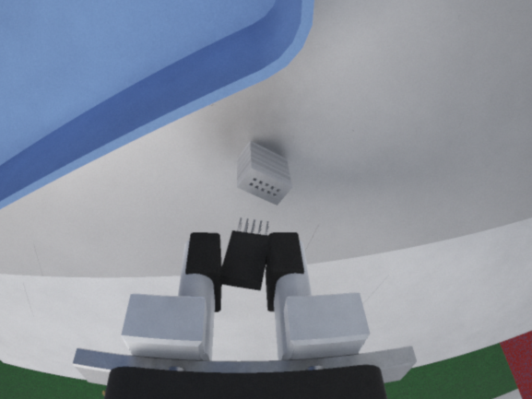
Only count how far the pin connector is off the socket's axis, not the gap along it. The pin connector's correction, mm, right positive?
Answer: 4.7 mm

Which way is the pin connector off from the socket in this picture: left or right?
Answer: left

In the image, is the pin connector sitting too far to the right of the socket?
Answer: No

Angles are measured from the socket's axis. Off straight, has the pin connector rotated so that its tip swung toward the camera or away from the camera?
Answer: Toward the camera

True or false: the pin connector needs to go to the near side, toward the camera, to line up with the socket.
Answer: True

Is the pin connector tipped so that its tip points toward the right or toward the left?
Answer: Its tip points toward the right.

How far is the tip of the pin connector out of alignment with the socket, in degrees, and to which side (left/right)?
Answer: 12 degrees, right

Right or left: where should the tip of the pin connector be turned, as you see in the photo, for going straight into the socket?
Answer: left

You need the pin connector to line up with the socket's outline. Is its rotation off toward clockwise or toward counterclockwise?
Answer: It's off toward counterclockwise.

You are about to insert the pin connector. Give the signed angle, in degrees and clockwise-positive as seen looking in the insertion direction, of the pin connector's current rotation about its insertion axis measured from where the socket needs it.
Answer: -30°

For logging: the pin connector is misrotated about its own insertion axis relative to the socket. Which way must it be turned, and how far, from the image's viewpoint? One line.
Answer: clockwise 30 degrees
